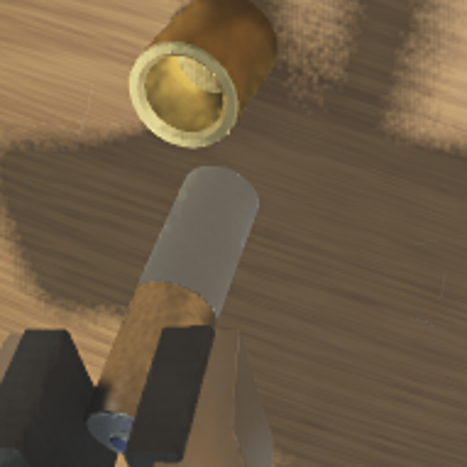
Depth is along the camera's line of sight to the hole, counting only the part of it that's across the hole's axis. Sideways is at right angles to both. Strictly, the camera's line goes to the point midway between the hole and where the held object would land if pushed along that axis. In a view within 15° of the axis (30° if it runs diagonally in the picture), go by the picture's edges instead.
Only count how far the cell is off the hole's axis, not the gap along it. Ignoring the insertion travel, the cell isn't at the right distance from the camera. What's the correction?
Bring it closer to the camera.

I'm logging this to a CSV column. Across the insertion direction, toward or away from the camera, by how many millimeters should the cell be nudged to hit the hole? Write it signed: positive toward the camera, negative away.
7.7

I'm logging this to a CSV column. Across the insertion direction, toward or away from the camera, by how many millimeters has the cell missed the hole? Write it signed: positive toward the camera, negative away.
-7.7

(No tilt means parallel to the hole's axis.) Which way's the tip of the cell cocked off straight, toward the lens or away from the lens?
Toward

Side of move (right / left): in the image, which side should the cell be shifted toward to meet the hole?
Left

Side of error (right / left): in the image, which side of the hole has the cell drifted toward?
Right

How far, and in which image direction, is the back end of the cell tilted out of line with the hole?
6.6° to the right

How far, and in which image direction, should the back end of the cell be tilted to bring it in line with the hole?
6.6° to the left

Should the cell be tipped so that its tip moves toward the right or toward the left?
Its tip should move toward the right.
